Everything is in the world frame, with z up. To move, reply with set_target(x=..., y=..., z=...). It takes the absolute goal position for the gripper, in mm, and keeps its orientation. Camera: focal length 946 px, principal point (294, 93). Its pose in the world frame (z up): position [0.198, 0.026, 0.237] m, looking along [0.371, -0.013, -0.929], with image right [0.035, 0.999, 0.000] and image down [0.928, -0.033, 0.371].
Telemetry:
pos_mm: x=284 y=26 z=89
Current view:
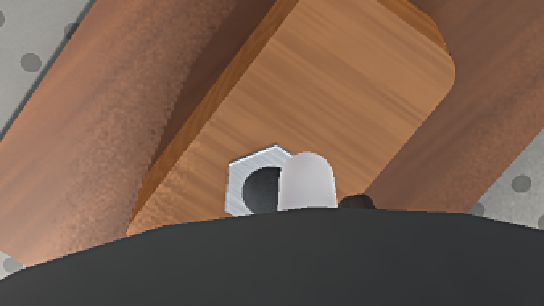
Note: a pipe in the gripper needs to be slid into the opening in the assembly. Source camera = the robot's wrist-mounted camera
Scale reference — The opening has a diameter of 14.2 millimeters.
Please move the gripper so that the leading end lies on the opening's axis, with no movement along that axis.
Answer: set_target(x=301, y=17, z=89)
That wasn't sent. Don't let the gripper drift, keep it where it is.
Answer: set_target(x=284, y=26, z=89)
